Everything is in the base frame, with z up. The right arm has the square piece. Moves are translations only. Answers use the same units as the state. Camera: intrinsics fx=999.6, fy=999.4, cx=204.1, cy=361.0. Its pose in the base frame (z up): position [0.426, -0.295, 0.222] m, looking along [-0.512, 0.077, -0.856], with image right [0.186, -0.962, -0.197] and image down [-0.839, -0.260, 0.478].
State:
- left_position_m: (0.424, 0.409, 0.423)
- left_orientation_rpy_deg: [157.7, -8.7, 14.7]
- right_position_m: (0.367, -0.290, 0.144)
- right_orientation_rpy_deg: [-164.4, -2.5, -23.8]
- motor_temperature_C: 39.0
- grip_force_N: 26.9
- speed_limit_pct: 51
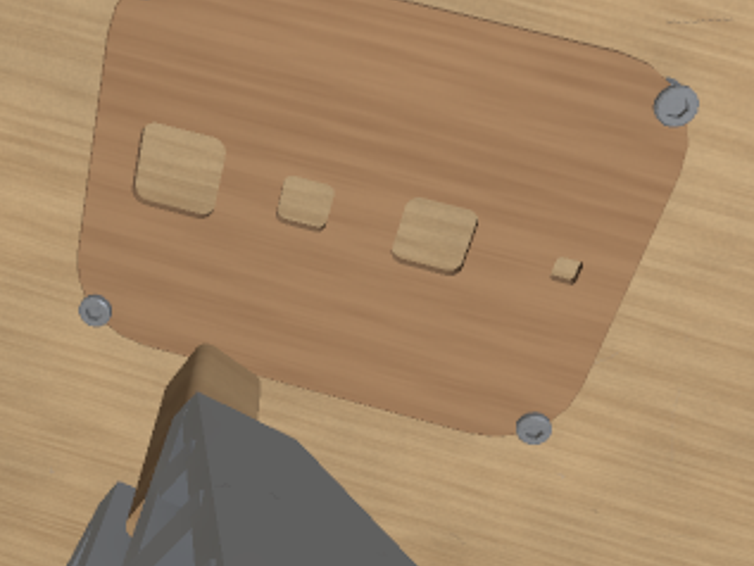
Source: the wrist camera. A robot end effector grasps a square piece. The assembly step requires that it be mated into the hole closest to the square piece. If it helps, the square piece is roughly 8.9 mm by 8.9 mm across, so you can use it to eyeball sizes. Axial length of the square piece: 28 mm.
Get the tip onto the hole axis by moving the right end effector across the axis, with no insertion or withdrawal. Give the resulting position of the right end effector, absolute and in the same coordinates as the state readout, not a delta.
(0.364, -0.293, 0.144)
